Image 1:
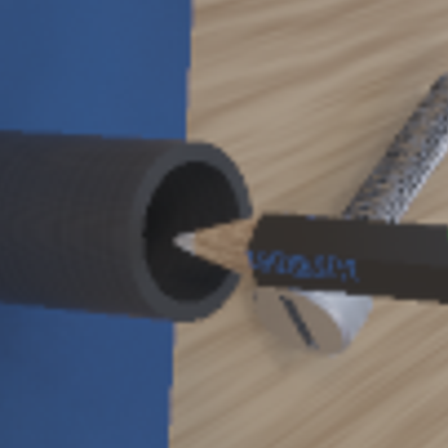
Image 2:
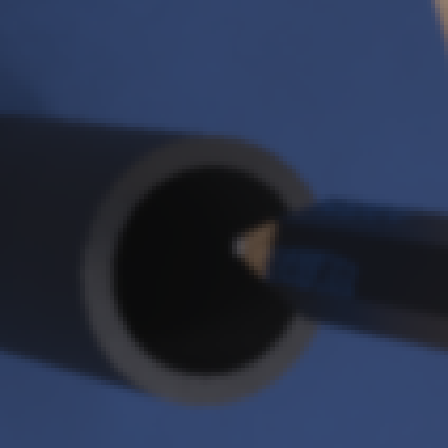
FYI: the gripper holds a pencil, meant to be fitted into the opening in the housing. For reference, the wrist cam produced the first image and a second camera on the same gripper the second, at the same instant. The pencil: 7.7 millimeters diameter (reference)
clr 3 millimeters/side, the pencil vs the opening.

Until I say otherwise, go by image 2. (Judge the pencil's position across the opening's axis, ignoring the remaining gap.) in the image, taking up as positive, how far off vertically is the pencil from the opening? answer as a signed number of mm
+2 mm
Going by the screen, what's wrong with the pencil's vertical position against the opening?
It's high
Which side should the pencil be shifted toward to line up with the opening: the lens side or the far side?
the lens side
